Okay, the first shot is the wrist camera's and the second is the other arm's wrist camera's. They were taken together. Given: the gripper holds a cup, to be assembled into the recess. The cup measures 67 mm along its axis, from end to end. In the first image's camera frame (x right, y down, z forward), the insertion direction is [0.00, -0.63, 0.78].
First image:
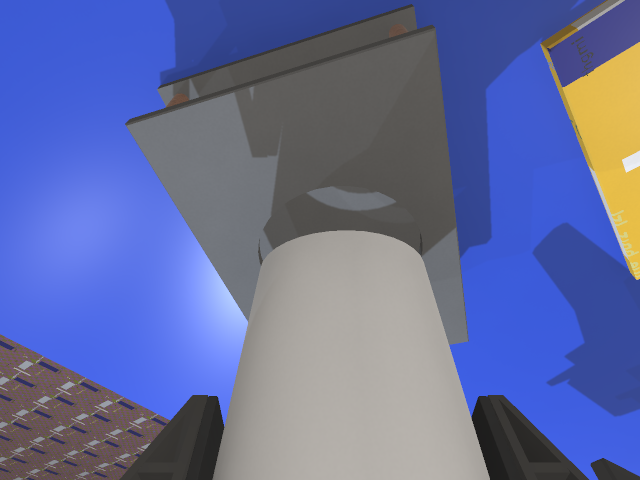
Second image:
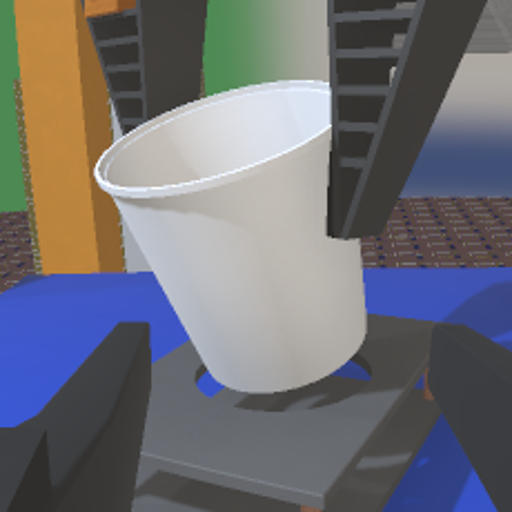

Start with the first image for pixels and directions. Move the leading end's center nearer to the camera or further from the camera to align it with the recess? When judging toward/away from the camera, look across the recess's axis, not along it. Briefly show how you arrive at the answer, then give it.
The first image: leading end at (341, 275), recess at (340, 256)
The second image: leading end at (285, 338), recess at (283, 371)
Let g be the gap along the axis, d the offset away from the first image's camera, and s the offset to the right in the first image
s ≈ 0.2 mm
In the first image it looks 6.0 mm out along the axis: 0.66 g + 0.75 d = 6.0
In the second image it looks 9.9 mm out along the axis: 0.92 g - 0.31 d - 0.25 s = 9.9
Solving: g = 10.4 mm, d = -1.2 mm
=> further
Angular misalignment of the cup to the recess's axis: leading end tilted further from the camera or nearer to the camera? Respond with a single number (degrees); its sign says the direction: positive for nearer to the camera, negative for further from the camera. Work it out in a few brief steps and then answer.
If it were straight, the cup would be seen about 44° from end-on
It's seen about 62° from end-on
Its back end leans 62 - 44 = 18° further from the camera, so its leading end points nearer to the camera
=> +18
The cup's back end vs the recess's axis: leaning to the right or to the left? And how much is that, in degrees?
1 degree left
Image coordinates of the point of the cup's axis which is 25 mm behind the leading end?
(344, 357)
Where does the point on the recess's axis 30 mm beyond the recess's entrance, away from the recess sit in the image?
(344, 329)
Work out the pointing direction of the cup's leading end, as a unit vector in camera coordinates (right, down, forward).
[0.00, -0.84, 0.54]
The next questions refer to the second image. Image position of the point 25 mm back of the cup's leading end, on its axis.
(263, 267)
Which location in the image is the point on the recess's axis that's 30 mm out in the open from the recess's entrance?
(279, 275)
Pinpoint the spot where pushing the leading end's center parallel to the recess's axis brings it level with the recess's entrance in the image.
(286, 370)
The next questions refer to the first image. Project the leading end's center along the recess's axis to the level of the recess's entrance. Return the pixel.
(340, 253)
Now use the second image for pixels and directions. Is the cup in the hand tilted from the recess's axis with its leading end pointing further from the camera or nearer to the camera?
further
